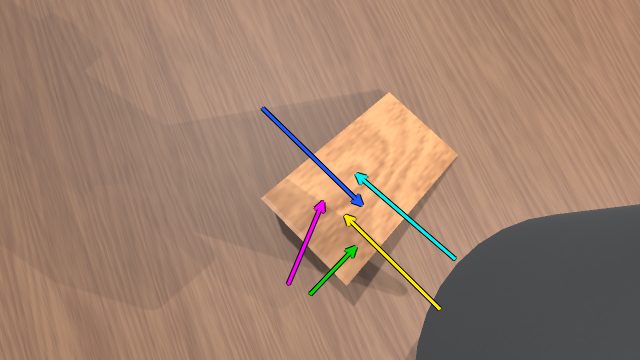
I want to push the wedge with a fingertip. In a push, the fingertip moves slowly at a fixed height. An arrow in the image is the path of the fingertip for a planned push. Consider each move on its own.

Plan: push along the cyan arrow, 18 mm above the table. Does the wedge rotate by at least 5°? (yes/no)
yes

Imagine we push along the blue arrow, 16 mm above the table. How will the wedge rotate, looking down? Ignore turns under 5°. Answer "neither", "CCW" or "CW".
neither
